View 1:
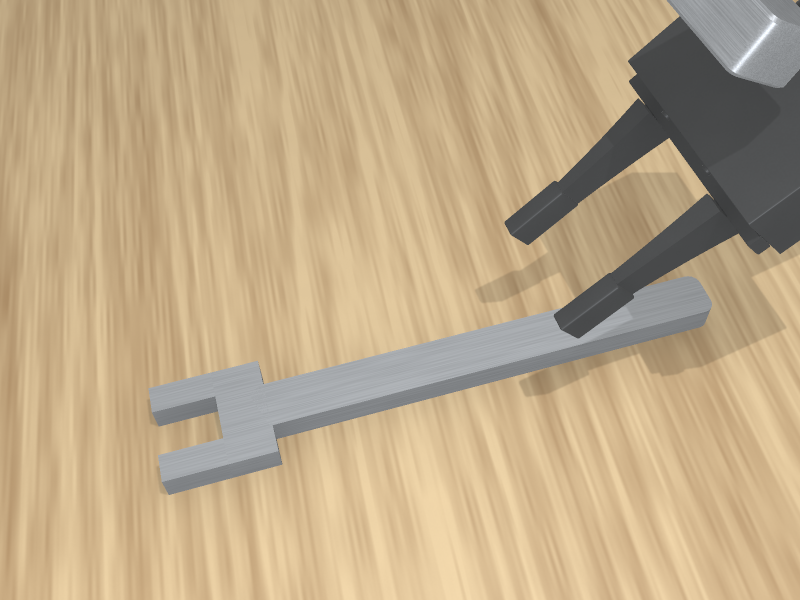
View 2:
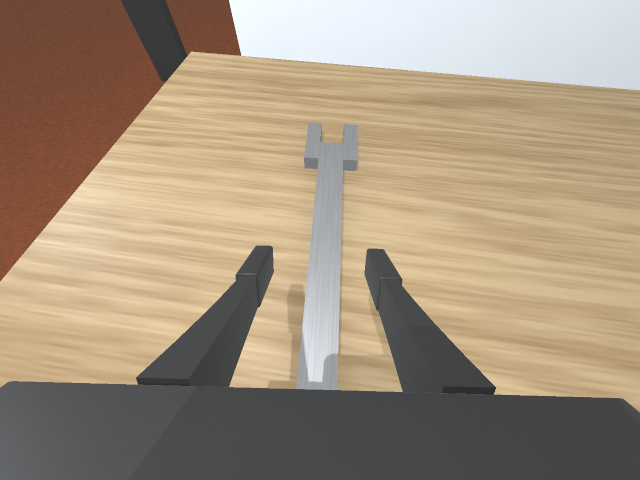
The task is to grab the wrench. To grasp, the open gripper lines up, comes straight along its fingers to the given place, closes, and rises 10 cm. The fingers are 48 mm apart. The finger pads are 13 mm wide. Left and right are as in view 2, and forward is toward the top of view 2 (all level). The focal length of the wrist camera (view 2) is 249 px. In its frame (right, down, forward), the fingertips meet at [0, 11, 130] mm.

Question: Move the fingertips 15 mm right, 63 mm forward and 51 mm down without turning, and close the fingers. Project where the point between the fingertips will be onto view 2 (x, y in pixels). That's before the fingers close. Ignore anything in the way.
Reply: [337, 218]

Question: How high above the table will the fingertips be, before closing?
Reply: 14 mm

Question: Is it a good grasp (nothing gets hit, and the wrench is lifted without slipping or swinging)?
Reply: Yes.
